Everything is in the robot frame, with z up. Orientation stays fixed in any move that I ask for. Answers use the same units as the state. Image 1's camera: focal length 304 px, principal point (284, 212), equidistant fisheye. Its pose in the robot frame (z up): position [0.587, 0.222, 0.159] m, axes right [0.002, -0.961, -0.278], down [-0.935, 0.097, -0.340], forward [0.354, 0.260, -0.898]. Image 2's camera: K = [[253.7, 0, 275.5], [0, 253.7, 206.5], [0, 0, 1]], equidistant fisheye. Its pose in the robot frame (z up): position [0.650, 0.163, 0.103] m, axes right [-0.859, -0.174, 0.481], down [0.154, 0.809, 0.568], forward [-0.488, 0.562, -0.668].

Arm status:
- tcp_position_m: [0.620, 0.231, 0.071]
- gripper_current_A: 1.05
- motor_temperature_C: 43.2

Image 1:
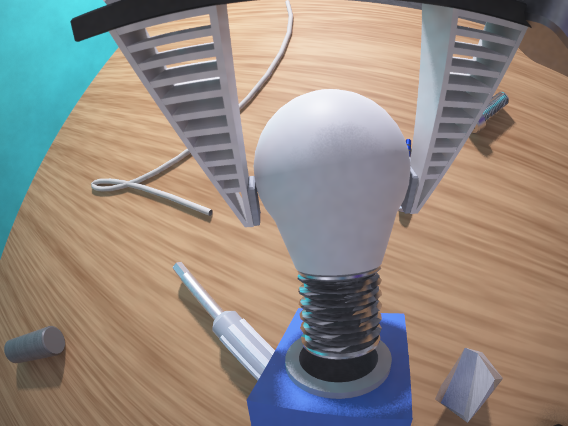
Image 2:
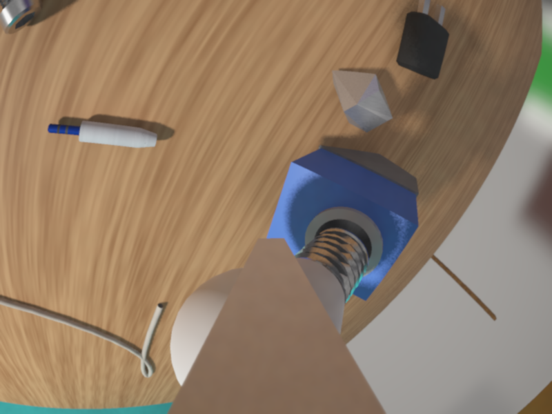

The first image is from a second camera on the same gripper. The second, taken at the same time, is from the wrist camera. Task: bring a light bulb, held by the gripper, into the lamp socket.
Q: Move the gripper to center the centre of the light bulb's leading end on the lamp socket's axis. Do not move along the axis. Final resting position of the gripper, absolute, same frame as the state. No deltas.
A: [0.621, 0.232, 0.070]
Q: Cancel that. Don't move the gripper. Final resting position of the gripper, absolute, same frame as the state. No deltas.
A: [0.620, 0.231, 0.071]
